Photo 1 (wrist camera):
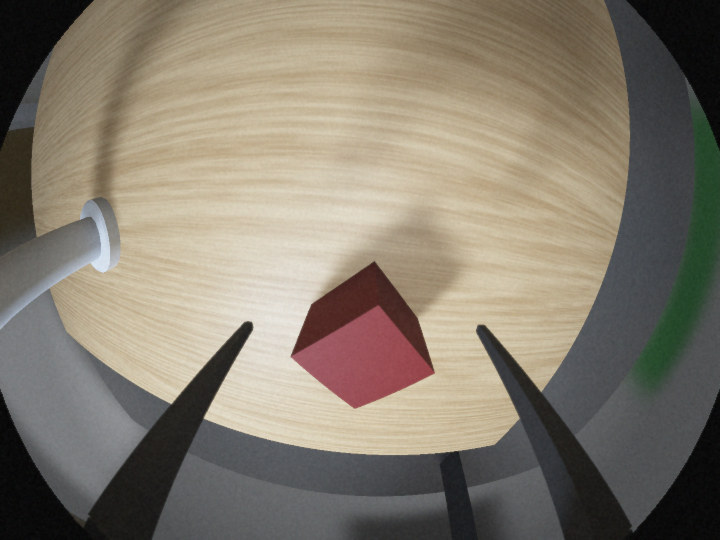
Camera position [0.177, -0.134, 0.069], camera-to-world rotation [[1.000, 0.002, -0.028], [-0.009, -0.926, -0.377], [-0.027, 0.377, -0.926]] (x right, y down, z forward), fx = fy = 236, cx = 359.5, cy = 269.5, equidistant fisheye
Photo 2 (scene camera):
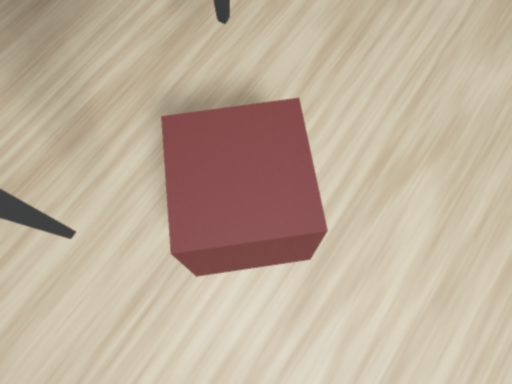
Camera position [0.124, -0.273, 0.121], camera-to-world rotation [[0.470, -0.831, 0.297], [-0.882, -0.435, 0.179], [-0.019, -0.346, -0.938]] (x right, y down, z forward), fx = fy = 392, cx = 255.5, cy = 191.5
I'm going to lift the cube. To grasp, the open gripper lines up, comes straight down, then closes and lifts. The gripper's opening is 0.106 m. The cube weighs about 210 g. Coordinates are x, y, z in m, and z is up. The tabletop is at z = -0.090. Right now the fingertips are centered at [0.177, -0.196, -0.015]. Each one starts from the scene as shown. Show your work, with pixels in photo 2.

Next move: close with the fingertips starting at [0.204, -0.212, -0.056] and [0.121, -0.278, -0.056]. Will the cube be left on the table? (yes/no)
Open fingertips: [231, 128] and [270, 348]
Their height above the table: 0.034 m
Way in: clear.
The fingers overlap it by 0.027 m from their tips.
Width at the pads: 0.061 m
Once gripped, the pads press on it head-on.
Weight: about 210 g
Center of mass: [243, 195], 0.002 m horizontally from the middle of where it's gripped
The pads can hold that.
Answer: no

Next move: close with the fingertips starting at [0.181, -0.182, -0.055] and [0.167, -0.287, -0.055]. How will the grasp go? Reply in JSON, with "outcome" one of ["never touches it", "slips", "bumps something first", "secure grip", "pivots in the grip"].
Open fingertips: [157, 139] and [336, 262]
Their height above the table: 0.035 m
Way in: clear.
The fingers overlap it by 0.027 m from their tips.
Width at the pads: 0.086 m
Once gripped, the pads press on it head-on.
Weight: about 210 g
Center of mass: [243, 195], 0.003 m horizontally from the middle of where it's gripped
The pads can hold that.
Answer: {"outcome": "secure grip"}

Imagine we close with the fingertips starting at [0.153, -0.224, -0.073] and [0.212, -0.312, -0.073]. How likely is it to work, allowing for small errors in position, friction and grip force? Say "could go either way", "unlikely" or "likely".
Open fingertips: [204, 233] and [411, 211]
Their height above the table: 0.017 m
Way in: a finger hits the cube at [189, 211].
Answer: unlikely
